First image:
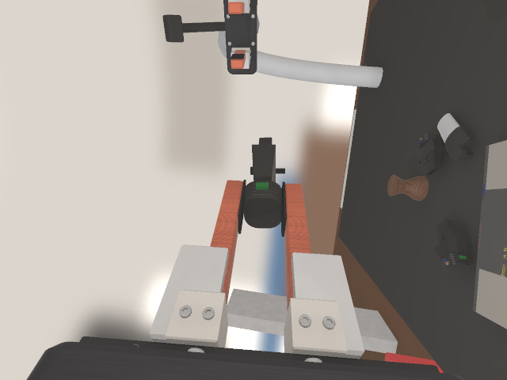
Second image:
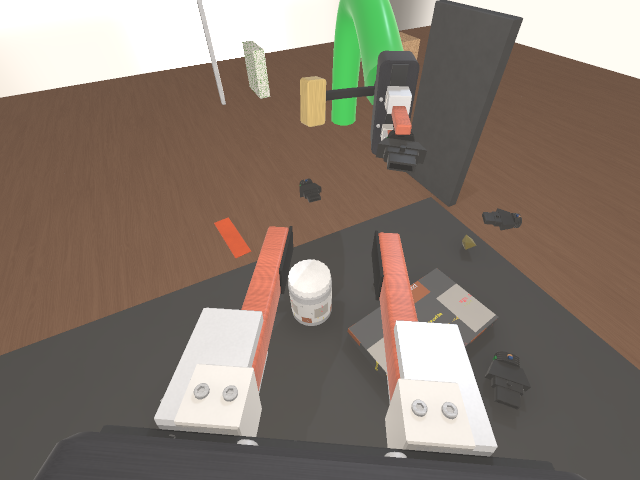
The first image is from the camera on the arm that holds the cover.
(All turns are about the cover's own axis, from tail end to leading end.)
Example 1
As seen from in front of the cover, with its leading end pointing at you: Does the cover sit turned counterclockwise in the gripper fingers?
No
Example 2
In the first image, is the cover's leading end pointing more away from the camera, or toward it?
Away
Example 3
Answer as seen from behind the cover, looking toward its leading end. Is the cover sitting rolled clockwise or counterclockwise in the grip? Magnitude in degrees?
4° counterclockwise
